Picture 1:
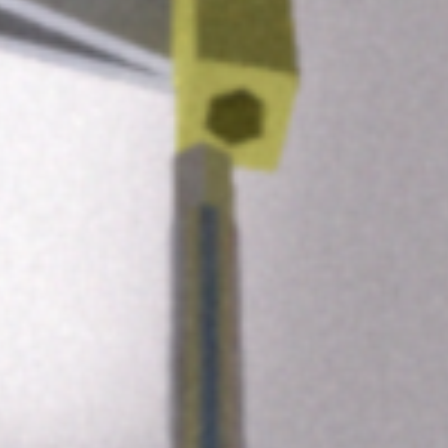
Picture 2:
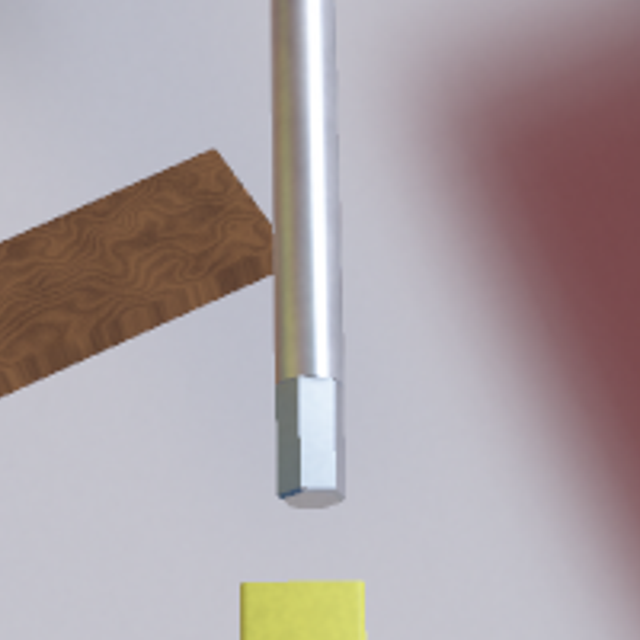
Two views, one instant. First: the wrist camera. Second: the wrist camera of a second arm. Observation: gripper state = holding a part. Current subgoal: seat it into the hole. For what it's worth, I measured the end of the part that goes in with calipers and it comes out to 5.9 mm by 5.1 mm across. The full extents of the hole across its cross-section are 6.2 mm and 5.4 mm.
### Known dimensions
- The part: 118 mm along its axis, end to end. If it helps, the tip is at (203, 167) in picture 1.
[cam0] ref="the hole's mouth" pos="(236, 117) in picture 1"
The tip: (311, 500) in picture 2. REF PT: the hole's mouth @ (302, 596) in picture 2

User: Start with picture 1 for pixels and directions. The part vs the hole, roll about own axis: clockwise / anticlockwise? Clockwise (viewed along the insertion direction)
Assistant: anticlockwise
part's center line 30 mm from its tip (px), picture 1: (205, 383)
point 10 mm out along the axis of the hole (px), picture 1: (240, 181)
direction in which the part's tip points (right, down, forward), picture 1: [0.02, -0.67, 0.74]
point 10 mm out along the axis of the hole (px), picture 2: (300, 482)
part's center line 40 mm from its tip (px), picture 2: (303, 72)
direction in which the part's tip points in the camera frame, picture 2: [0.01, 0.96, -0.27]
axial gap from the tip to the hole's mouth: 7.4 mm
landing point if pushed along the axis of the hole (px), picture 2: (313, 586)
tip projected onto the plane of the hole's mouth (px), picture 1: (201, 120)
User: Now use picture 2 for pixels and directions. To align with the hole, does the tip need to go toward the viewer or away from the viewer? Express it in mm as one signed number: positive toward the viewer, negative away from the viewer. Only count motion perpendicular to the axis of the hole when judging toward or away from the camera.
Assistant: -3.0
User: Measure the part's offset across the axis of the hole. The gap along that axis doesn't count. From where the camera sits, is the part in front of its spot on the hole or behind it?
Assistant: in front
